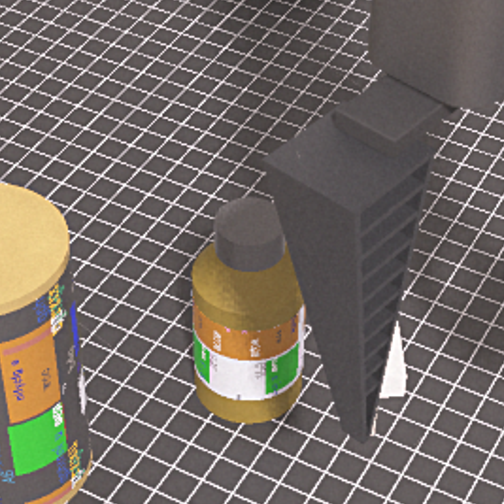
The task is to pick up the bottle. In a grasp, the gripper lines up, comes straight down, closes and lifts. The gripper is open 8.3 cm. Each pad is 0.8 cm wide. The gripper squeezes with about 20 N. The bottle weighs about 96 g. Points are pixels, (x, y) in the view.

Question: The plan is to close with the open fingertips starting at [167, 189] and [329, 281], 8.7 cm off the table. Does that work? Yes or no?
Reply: Yes
